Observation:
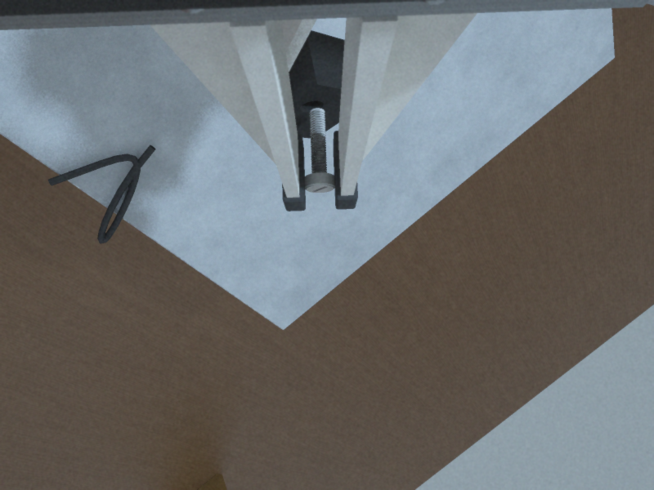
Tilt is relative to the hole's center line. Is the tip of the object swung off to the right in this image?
Yes.
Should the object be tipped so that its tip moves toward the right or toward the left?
Its tip should move toward the left.
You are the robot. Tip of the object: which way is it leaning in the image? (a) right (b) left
a
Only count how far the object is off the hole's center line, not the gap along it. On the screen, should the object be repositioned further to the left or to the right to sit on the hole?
It should be repositioned further to the left.
